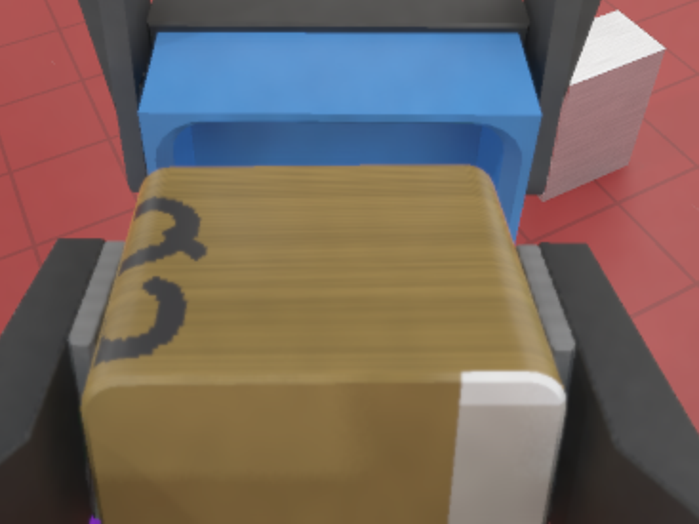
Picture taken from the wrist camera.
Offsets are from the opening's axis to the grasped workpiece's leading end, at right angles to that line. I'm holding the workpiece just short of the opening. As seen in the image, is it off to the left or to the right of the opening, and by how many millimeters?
To the left, 3 mm
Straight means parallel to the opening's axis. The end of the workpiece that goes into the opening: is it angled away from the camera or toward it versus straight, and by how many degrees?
Away from the camera, 12°
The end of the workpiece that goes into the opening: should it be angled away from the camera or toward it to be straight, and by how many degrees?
Toward the camera, 12°
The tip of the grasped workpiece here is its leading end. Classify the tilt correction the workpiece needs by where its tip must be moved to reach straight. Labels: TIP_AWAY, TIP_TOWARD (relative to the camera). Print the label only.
TIP_TOWARD
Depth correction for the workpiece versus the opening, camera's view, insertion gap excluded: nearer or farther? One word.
farther
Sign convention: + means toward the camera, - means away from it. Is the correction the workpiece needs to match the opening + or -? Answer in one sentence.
The correction is -.
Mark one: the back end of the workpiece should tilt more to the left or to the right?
left
